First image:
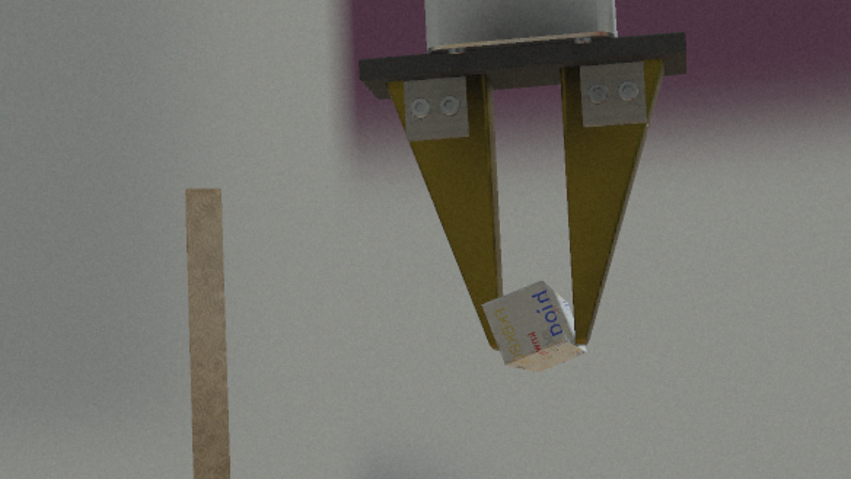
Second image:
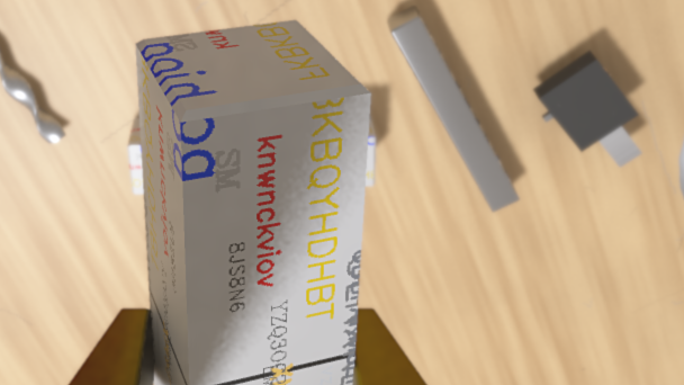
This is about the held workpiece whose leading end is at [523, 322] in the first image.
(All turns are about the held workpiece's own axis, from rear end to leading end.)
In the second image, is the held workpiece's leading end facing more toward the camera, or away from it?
Toward

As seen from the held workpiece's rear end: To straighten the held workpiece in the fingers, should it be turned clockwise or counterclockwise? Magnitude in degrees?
18° counterclockwise
